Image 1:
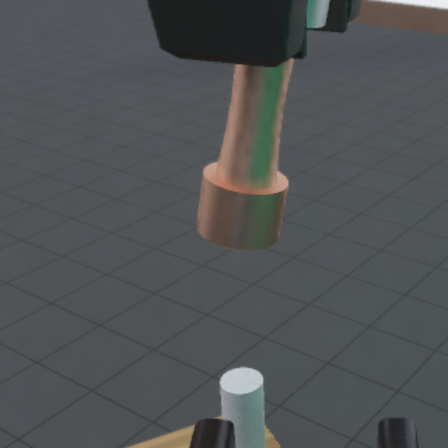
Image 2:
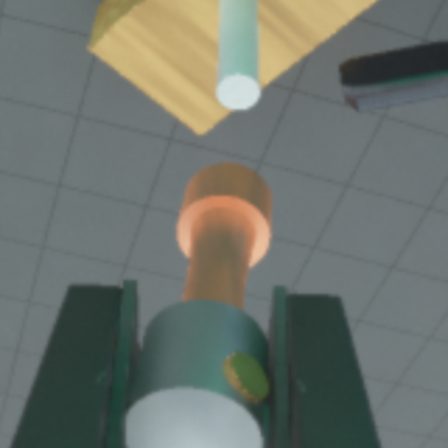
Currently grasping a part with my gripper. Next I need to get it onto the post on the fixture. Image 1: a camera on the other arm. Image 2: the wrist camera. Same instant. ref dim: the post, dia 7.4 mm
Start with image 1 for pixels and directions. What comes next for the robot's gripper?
Swing the part's rear end 10° left, pivoting on its leading end. Shift the part 0.6 mm left and 1.1 mm toward the camera. Then slide it straight on.
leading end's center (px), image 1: (238, 231)
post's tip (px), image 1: (241, 380)
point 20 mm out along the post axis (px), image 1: (236, 280)
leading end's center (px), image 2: (228, 199)
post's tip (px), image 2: (238, 92)
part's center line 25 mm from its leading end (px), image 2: (213, 300)
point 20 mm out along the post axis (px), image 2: (237, 165)
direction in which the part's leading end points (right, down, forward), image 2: [0.11, -0.61, 0.78]
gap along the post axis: 28.2 mm
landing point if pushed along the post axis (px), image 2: (230, 91)
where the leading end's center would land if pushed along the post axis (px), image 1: (245, 376)
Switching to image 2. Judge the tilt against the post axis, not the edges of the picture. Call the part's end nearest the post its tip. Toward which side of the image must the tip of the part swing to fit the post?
Left
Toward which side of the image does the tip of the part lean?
Right
